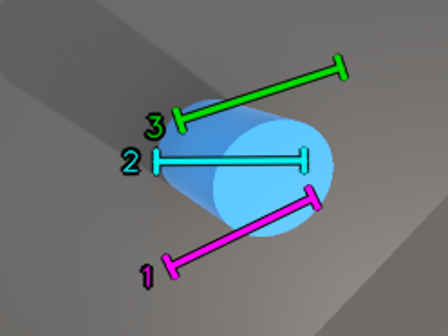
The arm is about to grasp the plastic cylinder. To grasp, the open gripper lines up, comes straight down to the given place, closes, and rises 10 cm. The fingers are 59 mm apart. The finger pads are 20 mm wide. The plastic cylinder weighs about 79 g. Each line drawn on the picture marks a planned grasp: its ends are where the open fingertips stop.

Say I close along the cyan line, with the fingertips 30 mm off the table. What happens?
It's held firmly, and lifts cleanly.
